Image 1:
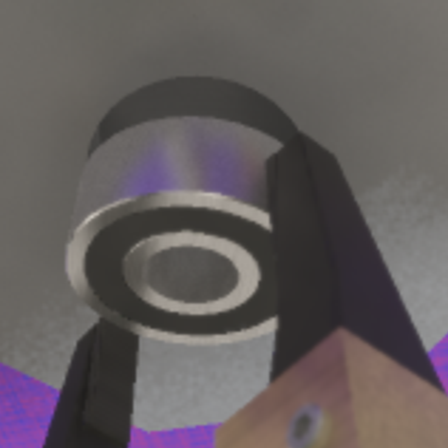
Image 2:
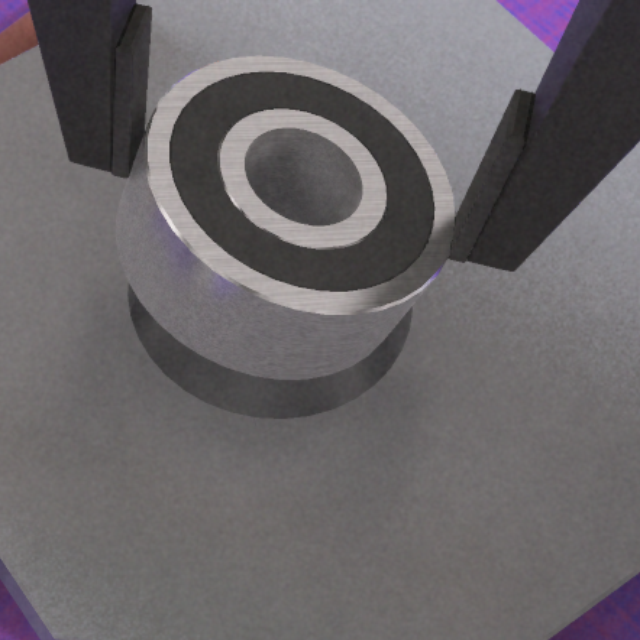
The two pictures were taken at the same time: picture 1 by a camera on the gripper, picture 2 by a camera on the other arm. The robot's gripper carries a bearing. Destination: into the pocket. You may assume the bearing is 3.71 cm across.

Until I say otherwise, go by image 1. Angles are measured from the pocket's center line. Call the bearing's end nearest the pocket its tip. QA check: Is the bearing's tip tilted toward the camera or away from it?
The tip is tilted 13° toward the camera.

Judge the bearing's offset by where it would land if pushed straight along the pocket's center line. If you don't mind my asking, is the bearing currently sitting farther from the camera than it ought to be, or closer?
closer

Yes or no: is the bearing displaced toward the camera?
Yes
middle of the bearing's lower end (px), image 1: (197, 199)
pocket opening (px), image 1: (197, 172)
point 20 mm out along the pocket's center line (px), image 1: (192, 252)
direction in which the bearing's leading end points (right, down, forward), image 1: [0.05, -0.63, 0.77]
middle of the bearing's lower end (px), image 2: (261, 250)
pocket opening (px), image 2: (269, 290)
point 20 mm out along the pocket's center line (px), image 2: (292, 200)
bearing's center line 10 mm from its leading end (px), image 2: (290, 198)
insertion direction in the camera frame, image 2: [0.03, 0.41, 0.91]
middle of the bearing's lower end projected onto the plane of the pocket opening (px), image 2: (251, 294)
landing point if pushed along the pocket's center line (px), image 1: (200, 160)
